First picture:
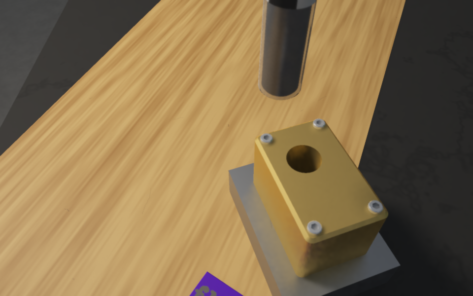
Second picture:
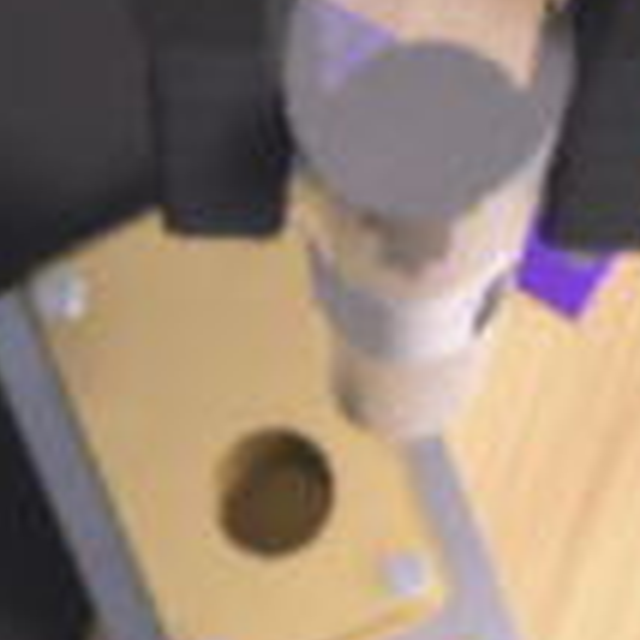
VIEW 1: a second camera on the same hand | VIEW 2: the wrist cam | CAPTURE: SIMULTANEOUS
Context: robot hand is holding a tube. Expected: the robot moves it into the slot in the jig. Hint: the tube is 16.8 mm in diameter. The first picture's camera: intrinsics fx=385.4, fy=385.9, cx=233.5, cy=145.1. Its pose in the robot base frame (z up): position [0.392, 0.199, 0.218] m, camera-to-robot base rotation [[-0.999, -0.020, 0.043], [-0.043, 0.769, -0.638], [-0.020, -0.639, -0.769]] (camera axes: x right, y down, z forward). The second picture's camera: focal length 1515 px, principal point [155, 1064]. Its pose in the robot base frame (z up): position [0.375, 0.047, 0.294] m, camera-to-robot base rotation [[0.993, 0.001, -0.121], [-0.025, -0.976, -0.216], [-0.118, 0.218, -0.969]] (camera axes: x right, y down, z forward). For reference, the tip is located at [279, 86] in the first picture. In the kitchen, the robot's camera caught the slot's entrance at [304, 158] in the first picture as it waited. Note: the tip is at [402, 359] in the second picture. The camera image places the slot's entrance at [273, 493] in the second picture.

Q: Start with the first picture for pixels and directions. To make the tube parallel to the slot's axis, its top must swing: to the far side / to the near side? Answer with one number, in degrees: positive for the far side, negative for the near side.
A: 0
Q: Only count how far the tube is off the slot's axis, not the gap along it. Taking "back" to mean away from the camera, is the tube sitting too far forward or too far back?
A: too far forward
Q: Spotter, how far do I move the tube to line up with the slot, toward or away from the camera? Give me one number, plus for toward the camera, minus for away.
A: -8 mm
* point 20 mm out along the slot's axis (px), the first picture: [309, 132]
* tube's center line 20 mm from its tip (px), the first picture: [284, 43]
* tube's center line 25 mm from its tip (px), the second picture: [408, 296]
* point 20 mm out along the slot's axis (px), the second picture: [266, 470]
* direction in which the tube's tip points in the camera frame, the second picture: [0.14, -0.22, 0.97]
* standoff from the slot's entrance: 52 mm
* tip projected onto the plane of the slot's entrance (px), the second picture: [388, 446]
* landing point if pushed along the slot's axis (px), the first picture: [271, 166]
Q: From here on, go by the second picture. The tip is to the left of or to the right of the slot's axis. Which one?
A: right
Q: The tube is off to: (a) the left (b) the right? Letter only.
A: b
